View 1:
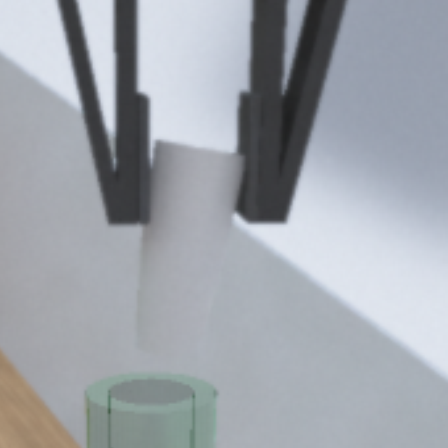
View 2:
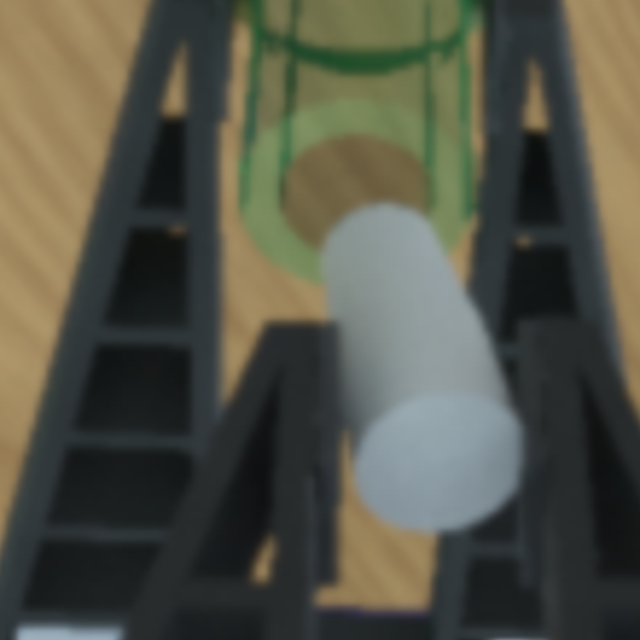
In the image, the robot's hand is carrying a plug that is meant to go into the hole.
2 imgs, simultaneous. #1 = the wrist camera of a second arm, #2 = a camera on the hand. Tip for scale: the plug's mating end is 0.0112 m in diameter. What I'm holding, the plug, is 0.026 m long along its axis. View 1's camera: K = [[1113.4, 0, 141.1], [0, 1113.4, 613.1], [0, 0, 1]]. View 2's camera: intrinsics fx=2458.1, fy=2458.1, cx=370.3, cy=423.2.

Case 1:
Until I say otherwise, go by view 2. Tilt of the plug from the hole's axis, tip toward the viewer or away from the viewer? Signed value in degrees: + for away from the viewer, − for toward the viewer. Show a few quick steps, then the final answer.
If it were straight, the plug would be seen about 38° from end-on
It's seen about 34° from end-on
Its tail end leans 38 - 34 = 4° toward the viewer, so its tip points away from the viewer
Answer: 4

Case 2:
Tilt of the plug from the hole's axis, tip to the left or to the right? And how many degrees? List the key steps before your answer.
Tip at x=379, y=253
20 mm back along its center line: x=425, y=410
If it were straight, that would be at x=377, y=430
The difference has a component of 47.6 px to the right
At about 14.39 px/mm, that's 47.6 / 14.39 = 3.3 mm
Its tail end leans asin(3.3 / 20) = 9° that way, so its tip points to the left
Answer: Left, 9°
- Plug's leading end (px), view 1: x=165, y=351
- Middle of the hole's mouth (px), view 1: x=151, y=391
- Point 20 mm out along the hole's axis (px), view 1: x=152, y=242
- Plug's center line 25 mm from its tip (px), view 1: x=199, y=155
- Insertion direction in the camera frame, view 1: [0.00, 0.88, 0.48]
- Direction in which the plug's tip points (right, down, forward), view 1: [-0.16, 0.90, 0.40]
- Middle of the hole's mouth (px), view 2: x=355, y=198
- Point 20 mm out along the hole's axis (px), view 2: x=351, y=366
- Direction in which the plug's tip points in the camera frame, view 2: [-0.16, -0.60, 0.79]
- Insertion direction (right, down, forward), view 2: [0.01, -0.67, 0.74]
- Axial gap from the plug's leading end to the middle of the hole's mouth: 5.9 mm
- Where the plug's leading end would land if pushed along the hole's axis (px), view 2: x=380, y=206
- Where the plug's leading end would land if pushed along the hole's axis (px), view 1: x=165, y=393

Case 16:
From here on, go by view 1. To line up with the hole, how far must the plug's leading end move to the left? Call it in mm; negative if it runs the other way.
1.9

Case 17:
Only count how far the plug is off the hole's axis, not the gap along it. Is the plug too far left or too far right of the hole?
right

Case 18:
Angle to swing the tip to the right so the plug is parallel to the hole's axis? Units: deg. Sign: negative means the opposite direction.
9
